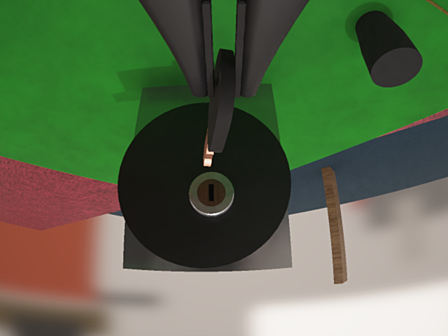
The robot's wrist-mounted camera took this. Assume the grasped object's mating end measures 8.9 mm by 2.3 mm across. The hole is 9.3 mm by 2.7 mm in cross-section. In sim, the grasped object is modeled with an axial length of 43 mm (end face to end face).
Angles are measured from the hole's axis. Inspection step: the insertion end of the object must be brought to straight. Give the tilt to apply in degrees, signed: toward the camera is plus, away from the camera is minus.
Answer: -6°

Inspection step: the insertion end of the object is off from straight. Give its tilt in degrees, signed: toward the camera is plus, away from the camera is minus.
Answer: 6°

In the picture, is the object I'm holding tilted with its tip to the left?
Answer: Yes
